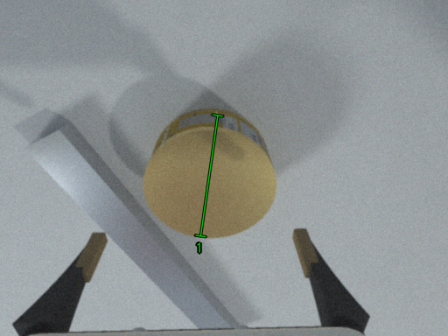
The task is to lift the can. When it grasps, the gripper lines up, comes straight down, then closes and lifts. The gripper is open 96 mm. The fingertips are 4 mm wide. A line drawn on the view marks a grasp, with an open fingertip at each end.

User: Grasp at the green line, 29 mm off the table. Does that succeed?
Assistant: Yes.
